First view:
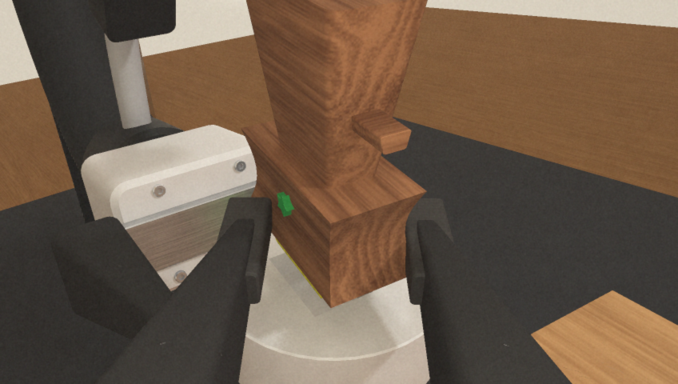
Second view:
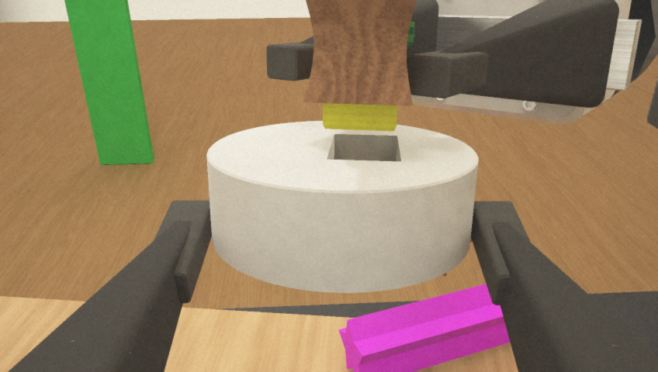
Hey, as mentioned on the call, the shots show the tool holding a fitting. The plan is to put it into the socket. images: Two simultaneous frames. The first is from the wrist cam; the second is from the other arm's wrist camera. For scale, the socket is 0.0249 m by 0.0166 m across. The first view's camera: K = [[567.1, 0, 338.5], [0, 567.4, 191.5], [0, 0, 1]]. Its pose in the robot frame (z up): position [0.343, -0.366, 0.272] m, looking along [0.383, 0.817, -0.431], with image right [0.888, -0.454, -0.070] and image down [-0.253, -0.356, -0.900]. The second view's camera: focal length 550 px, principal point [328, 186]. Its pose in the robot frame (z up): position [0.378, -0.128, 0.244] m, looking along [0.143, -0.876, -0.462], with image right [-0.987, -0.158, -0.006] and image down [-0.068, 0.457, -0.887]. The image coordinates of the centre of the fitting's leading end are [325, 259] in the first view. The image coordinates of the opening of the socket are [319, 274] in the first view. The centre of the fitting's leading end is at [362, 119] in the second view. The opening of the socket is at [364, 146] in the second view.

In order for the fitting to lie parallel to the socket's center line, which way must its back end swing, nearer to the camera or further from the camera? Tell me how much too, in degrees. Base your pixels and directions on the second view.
0 deg

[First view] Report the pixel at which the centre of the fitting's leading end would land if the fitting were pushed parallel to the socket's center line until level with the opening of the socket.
[326, 278]

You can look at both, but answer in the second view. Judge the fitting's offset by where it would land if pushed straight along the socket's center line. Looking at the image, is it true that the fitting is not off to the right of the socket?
Yes

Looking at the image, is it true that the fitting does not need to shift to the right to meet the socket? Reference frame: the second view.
No

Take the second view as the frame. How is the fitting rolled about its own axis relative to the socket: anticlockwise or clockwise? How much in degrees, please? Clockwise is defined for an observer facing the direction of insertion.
clockwise, 2 deg

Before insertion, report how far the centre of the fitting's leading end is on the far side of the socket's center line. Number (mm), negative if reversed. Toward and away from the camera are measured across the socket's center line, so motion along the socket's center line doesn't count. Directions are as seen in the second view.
2.1

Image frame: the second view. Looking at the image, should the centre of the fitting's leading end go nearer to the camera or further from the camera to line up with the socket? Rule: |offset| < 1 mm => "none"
nearer

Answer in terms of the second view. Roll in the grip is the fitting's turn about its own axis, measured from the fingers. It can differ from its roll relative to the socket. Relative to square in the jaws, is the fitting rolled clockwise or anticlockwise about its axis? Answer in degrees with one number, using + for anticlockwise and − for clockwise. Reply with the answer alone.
30

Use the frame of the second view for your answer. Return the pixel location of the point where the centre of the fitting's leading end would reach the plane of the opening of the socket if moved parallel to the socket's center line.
[361, 144]

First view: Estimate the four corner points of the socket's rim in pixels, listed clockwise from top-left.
[268, 258], [322, 238], [372, 291], [314, 317]

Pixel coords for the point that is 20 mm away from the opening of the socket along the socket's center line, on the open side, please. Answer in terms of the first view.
[318, 211]

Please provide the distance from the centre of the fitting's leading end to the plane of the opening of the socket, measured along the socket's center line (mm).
6.2 mm

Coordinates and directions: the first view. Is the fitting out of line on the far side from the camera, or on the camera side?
On the camera side, 1.3 mm.
